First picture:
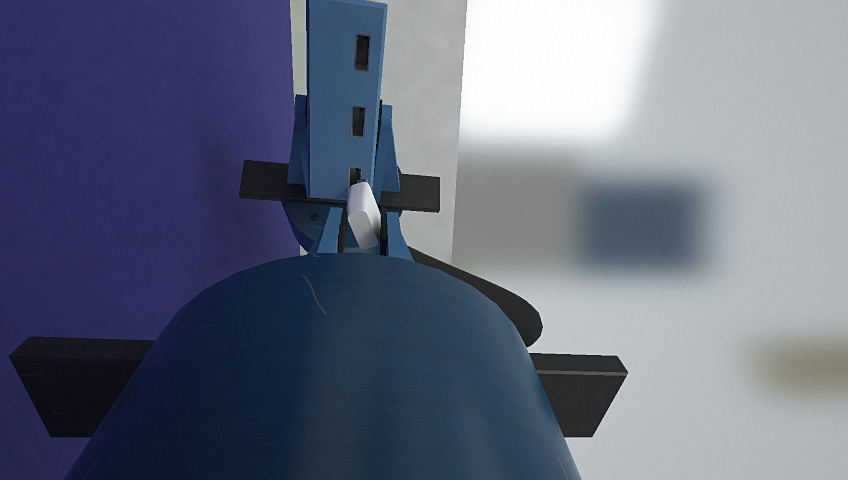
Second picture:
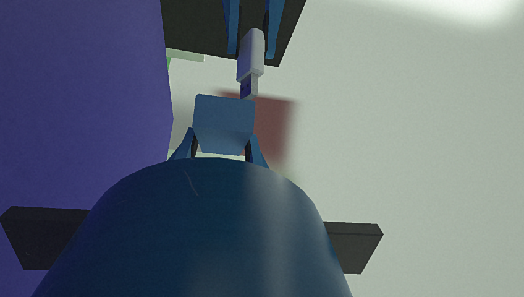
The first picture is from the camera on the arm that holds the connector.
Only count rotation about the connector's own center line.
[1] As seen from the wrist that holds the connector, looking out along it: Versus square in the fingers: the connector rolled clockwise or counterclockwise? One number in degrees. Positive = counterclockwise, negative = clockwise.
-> 23.5
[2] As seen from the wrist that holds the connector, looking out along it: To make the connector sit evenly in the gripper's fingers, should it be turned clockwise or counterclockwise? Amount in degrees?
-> Clockwise, 23.5°
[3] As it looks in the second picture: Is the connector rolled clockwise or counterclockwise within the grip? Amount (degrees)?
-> Clockwise, 23.5°
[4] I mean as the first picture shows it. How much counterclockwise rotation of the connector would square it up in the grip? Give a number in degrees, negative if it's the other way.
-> -23.5
